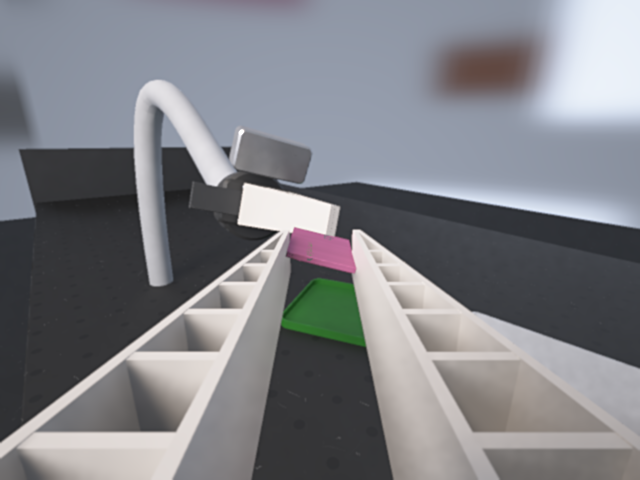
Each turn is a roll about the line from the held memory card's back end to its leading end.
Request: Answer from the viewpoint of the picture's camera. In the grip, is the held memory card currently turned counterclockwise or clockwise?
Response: Clockwise
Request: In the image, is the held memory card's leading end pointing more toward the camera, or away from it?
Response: Away
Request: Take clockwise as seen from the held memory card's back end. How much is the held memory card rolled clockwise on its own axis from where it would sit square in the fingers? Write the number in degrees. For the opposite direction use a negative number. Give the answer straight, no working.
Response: 14
